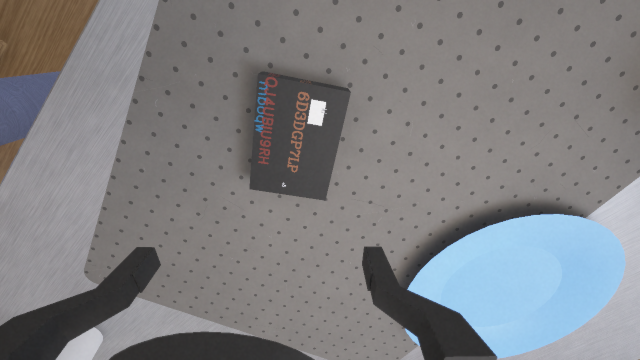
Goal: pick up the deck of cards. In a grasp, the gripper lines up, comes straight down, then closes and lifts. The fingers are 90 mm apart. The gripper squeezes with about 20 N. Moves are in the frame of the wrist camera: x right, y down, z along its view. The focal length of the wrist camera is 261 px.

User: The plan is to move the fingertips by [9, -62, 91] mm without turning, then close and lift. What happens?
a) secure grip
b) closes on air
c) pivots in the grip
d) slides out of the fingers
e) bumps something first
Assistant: a

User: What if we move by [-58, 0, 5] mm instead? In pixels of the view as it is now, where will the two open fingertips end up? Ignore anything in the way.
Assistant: [38, 252] and [236, 252]

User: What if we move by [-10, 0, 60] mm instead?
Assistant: [198, 229] and [333, 229]

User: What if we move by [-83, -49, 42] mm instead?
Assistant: [63, 153] and [214, 154]

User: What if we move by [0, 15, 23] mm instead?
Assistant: [185, 271] and [355, 270]

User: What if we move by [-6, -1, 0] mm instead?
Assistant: [144, 252] and [349, 252]

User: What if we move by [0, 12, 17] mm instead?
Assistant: [179, 269] and [357, 268]

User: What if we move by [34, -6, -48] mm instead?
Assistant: [175, 286] and [521, 284]

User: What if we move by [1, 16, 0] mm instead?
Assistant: [159, 293] and [364, 291]
